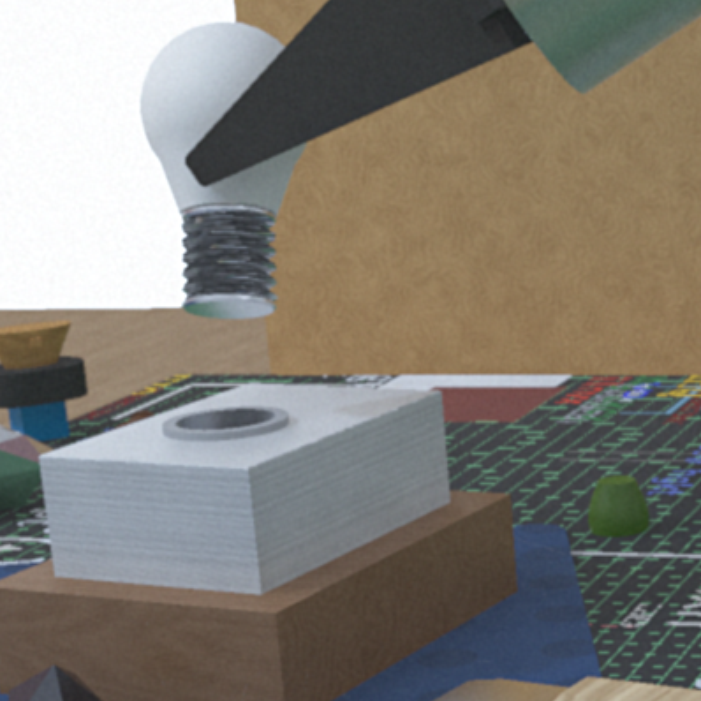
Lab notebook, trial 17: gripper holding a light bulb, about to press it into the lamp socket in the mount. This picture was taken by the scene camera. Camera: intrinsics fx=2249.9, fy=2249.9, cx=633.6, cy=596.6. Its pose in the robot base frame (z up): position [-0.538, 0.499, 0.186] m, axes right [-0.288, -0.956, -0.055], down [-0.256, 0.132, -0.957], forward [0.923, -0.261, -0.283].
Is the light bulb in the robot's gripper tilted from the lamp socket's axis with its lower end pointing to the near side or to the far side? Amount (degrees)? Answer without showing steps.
near side, 20°

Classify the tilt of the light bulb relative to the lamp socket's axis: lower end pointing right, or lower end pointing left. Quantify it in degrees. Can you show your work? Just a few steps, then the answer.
Lower end at (229, 309)
50 mm back along its center line: (226, 127)
If it were straight, that would be at (209, 120)
The difference has a component of 17.3 px right
At about 3.81 px/mm, that's 17.3 / 3.81 = 4.5 mm
Its back end leans asin(4.5 / 50) = 5° that way, so its lower end points left
Answer: left, 5°

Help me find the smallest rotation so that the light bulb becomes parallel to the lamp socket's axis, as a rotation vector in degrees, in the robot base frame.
[-7, -20, 0]

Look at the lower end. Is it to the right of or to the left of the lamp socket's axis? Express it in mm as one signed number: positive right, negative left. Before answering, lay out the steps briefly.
Lower end at (229, 309), lamp socket at (225, 419)
Gap along the axis ≈ 29.2 mm
Pushed straight in, it lands at (240, 416)
Its miss has a component of 15.4 px right
Scale that way ≈ 3.73 px/mm
Offset = 15.4 / 3.73 = 4.1 mm
Answer: 4.1

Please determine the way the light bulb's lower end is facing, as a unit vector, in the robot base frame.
[-0.33, 0.13, -0.93]

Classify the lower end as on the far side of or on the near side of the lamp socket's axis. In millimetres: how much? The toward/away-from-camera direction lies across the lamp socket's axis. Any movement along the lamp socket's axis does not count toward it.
Unclear from this view: probably between 6.0 mm to the near side and 5.0 mm to the far side. A closer look or another angle would help.

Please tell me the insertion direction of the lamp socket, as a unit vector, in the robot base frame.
[0.00, 0.00, -1.00]

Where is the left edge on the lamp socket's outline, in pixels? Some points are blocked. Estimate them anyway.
(175, 423)

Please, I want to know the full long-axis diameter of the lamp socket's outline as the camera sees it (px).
101 px

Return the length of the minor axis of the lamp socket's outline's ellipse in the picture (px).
19 px

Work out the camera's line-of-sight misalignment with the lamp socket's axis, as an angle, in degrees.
79°

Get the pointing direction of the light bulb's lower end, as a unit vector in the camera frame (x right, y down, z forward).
[0.03, 1.00, -0.08]
